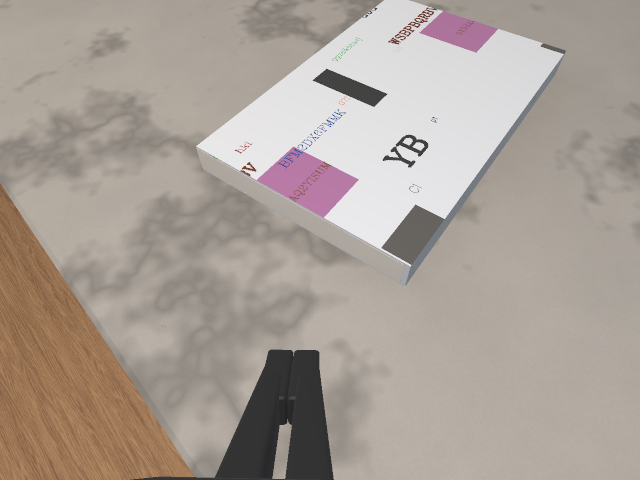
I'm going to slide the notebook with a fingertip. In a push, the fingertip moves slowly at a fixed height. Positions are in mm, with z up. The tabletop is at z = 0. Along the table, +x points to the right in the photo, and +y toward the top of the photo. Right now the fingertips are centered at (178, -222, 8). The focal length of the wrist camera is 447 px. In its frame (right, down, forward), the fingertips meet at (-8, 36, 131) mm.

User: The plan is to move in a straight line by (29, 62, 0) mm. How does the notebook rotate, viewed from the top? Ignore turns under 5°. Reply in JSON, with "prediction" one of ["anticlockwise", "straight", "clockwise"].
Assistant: {"prediction": "straight"}
